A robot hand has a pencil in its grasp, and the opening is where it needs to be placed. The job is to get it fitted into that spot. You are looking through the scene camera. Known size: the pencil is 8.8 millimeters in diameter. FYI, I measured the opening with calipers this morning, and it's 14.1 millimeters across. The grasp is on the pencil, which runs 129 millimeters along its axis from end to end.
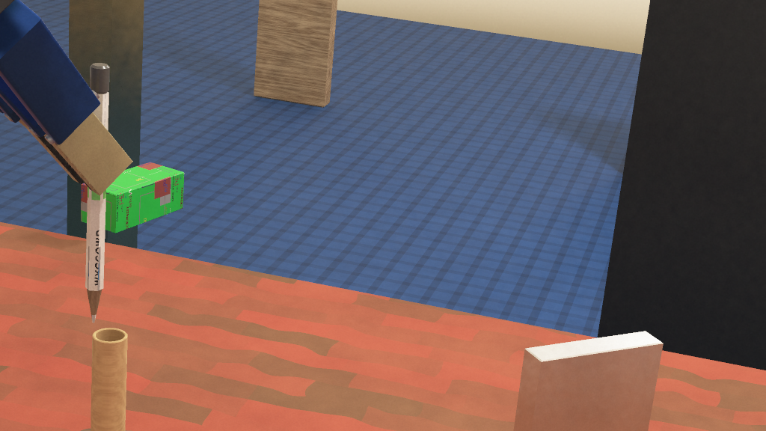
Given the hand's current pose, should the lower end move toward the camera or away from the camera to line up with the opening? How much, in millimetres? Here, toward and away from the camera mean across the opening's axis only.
Away, 4.3 mm

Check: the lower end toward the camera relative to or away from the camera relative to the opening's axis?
Toward

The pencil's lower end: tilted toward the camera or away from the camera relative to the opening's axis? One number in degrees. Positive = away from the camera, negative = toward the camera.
0

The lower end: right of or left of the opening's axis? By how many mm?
Left, 8.1 mm

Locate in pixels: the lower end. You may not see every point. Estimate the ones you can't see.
[93, 322]

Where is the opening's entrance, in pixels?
[110, 334]

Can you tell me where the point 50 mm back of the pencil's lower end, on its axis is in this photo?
[95, 226]

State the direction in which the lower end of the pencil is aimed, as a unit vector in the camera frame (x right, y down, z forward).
[-0.09, 0.94, 0.33]

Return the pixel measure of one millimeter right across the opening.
2.1

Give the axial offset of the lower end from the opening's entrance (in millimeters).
8.7 mm

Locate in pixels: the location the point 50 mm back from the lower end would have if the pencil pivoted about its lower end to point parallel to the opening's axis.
[95, 227]

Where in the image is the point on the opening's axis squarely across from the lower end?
[110, 319]
